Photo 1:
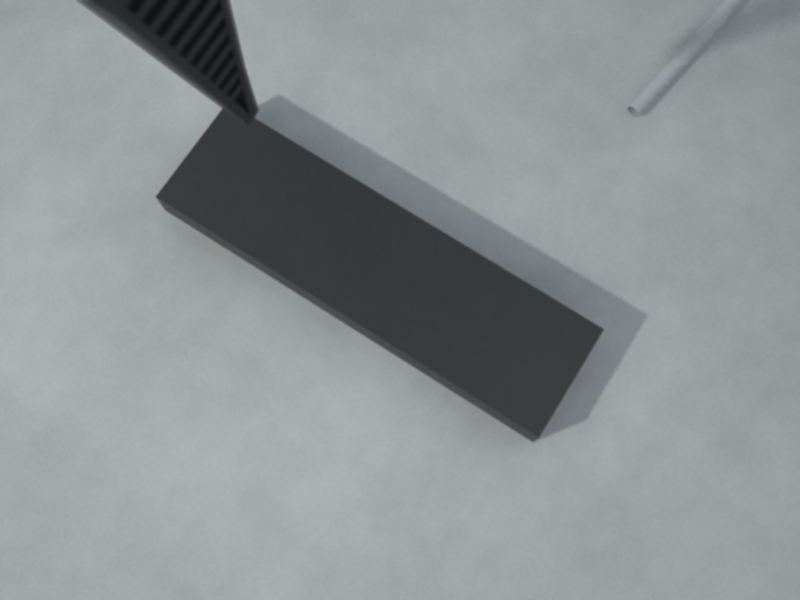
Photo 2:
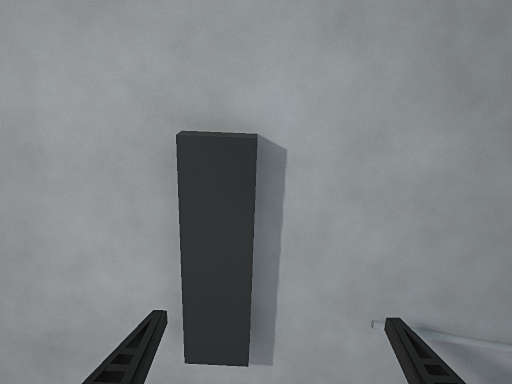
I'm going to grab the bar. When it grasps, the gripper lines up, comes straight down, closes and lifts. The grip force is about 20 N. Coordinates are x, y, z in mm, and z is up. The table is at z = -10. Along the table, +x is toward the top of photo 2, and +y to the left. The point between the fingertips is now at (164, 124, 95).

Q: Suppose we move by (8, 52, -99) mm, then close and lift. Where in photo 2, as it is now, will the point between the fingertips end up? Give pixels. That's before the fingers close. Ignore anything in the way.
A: (185, 198)

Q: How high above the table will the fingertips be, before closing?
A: 5 mm

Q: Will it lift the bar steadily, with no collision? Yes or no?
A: No

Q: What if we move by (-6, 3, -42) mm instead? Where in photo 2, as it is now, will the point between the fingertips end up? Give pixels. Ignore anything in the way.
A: (267, 270)

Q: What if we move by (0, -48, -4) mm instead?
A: (411, 314)

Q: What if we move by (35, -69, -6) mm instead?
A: (490, 222)

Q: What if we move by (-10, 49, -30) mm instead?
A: (160, 290)

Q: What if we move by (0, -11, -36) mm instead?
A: (299, 265)

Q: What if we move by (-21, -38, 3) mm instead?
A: (383, 376)

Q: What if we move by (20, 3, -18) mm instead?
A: (268, 242)

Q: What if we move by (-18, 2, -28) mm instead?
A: (269, 311)
